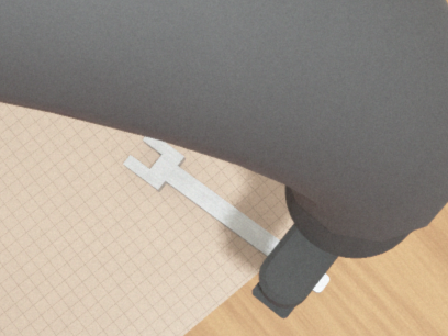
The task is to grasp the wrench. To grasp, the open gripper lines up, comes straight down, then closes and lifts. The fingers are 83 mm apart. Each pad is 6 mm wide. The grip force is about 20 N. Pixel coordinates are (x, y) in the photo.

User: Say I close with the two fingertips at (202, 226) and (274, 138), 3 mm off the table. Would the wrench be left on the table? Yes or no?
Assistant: No
